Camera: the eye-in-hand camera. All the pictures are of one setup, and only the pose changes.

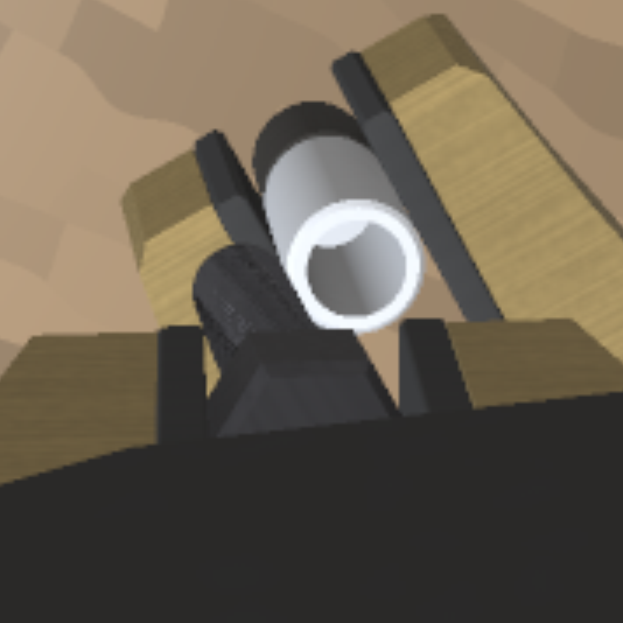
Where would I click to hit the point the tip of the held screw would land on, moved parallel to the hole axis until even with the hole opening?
(235, 271)
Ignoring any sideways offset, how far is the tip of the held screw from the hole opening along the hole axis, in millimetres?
3.8 mm

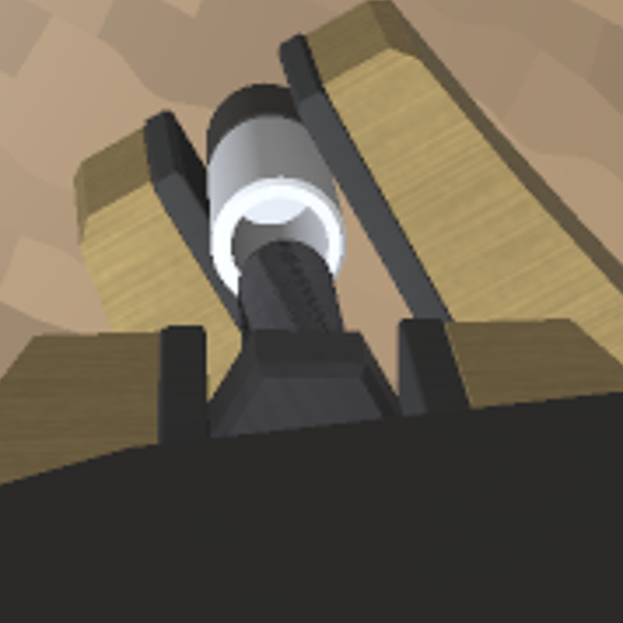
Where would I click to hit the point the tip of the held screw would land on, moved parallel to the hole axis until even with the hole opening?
(279, 245)
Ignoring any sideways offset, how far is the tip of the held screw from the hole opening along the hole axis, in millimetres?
8.5 mm

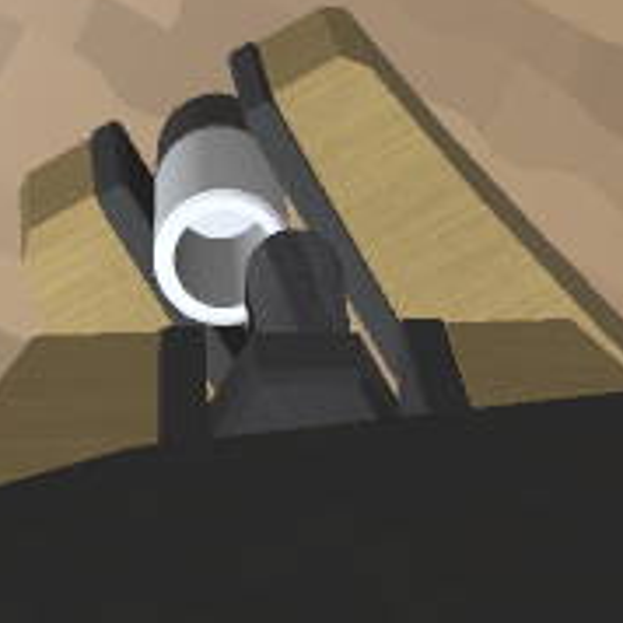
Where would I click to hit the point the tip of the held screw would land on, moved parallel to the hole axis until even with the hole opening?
(291, 257)
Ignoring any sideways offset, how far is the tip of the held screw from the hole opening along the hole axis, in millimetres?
3.5 mm

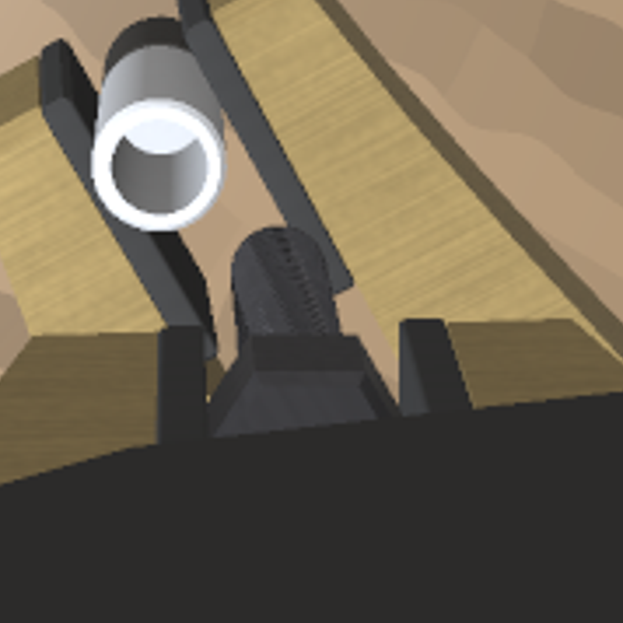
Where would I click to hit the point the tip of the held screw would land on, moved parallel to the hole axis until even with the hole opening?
(270, 217)
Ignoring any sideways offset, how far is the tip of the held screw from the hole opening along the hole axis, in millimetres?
Unclear from nearly end-on: about 1 to 17 mm. A look from the side would help.

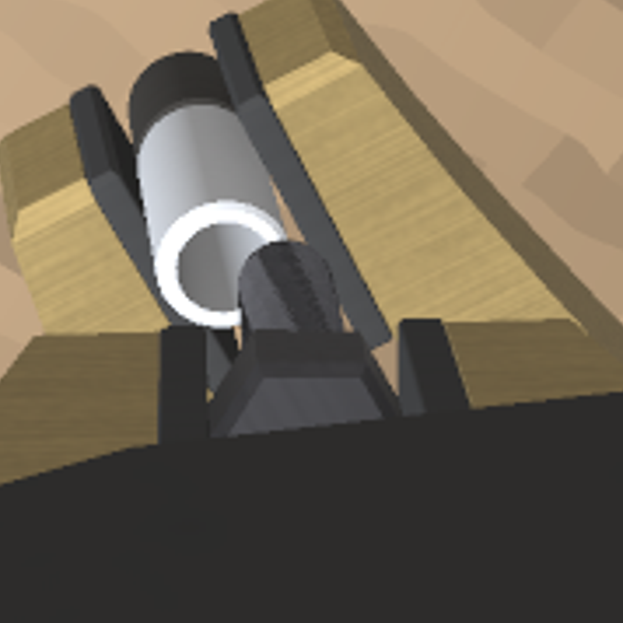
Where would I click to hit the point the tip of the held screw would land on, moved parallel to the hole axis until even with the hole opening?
(272, 238)
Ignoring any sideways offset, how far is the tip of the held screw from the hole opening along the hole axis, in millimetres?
7.0 mm

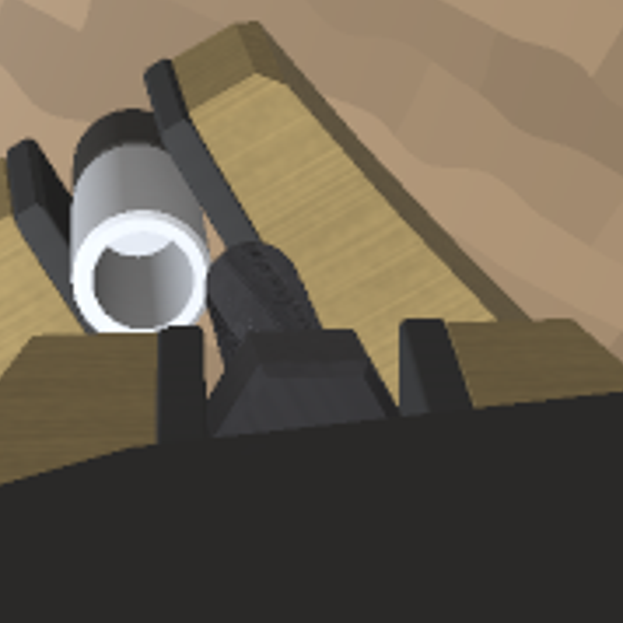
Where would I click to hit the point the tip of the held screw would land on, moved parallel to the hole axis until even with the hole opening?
(248, 275)
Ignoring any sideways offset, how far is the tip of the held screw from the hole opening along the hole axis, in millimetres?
2.4 mm

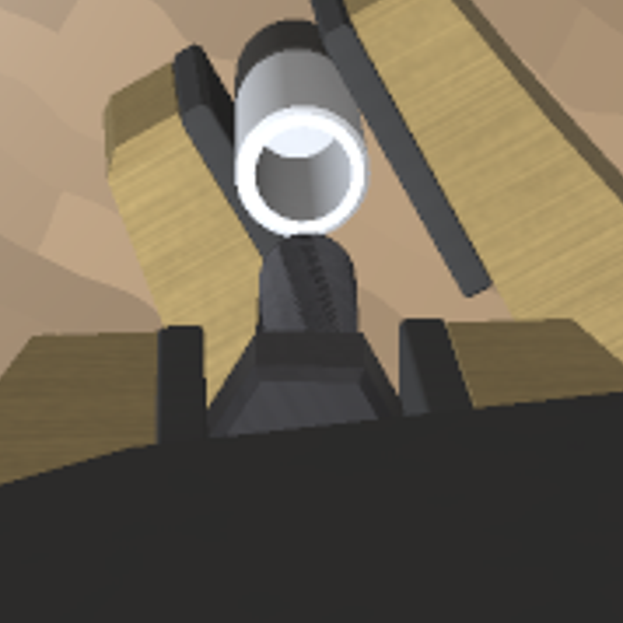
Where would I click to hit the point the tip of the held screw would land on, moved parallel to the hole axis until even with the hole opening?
(302, 222)
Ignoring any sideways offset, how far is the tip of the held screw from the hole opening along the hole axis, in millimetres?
11.8 mm

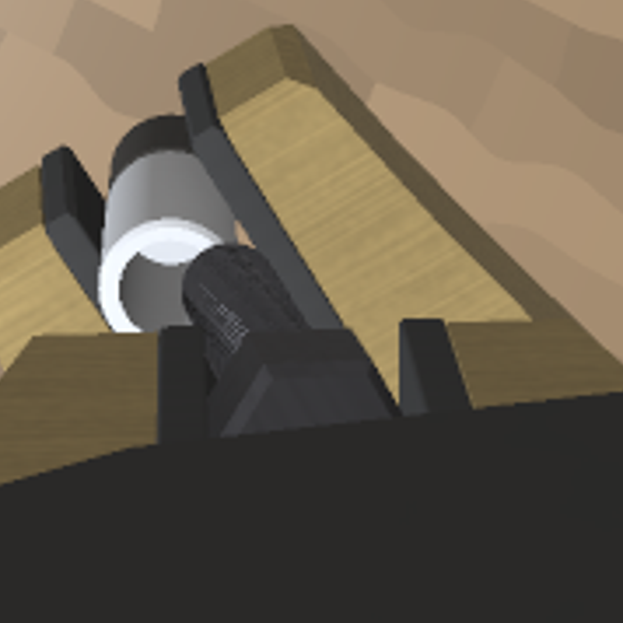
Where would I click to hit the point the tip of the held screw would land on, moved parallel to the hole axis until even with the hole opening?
(227, 285)
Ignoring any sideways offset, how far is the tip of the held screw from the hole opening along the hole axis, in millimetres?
0.5 mm
